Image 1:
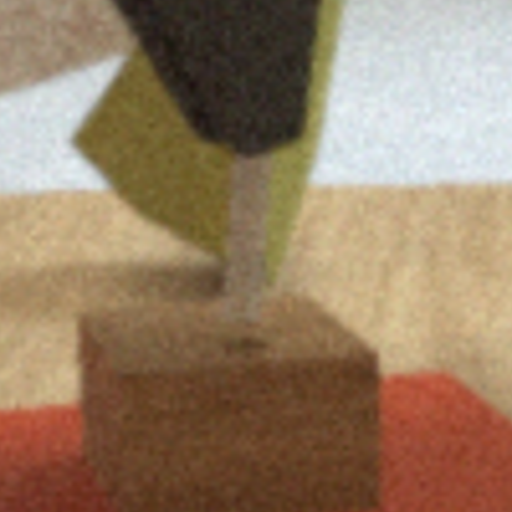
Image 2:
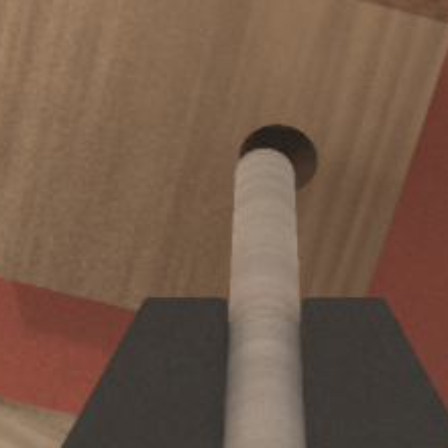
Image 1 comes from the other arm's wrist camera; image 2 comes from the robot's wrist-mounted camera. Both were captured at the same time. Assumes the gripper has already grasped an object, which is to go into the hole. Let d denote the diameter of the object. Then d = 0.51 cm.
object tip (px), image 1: [241, 321]
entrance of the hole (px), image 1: [243, 344]
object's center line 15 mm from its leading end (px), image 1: [248, 216]
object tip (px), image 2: [264, 174]
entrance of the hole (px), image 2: [278, 159]
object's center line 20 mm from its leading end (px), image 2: [264, 287]
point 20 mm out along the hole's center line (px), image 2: [262, 286]
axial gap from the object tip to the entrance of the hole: 3.2 mm
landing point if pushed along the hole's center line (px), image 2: [267, 156]
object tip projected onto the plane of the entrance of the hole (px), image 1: [241, 343]

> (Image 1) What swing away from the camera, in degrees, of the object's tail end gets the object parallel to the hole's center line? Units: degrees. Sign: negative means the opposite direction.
1

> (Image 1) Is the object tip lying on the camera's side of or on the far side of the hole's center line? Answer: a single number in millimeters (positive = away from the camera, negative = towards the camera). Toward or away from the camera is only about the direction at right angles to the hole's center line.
1.0

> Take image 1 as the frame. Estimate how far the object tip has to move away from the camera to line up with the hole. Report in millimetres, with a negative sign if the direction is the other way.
-1.0

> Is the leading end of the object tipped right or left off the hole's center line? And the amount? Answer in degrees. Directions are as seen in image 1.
6° left

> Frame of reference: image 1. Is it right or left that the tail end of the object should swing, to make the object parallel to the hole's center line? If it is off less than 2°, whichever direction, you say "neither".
left

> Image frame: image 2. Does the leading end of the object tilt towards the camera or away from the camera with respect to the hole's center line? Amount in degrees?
5° away

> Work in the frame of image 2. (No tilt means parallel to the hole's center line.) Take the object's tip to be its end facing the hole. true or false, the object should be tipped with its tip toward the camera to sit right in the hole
true
